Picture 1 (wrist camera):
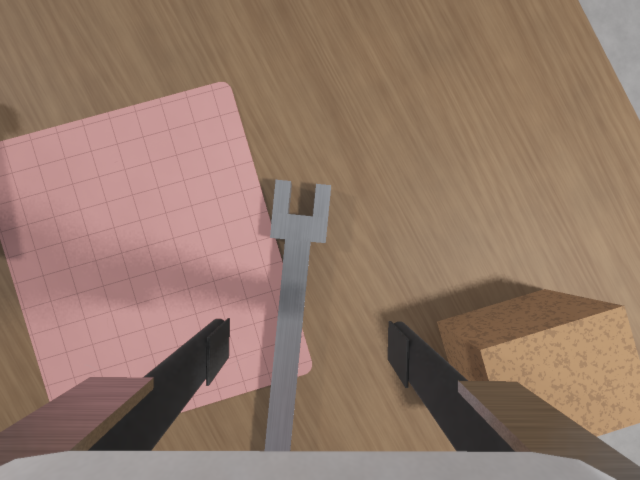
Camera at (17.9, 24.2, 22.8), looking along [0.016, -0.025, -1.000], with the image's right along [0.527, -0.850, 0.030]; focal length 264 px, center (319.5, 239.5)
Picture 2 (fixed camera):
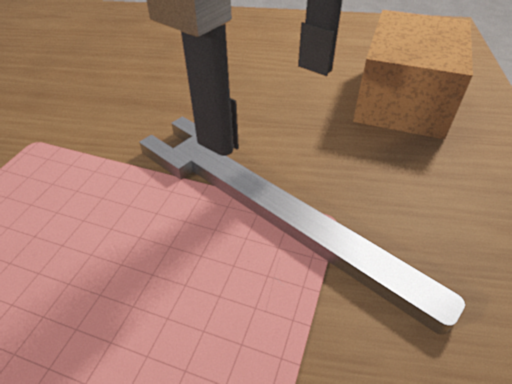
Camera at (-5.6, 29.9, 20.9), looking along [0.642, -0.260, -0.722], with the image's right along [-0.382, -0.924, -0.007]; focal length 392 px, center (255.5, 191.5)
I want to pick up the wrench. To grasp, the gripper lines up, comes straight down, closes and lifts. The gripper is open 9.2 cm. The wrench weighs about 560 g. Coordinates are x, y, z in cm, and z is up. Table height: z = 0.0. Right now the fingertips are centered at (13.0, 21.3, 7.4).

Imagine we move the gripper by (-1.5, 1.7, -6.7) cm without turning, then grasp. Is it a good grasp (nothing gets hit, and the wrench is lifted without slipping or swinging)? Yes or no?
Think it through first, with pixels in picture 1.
Open fingertips: (228, 312) and (338, 314)
Their height above the table: 0.7 cm
Way in: clear.
The fingers overlap it by 0.5 cm from their tips.
Width at the pads: 2.1 cm
Once gripped, the pads press on it head-on.
Weight: about 560 g
Center of mass: (290, 317), 0.4 cm horizontally from the middle of where it's gripped
The pads can hold that.
Answer: Yes

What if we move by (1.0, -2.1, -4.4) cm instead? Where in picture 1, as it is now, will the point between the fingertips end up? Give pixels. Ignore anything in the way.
(341, 320)

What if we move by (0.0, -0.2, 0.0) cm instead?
(311, 340)

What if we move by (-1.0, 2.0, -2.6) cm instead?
(277, 321)

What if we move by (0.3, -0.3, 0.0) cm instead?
(316, 336)
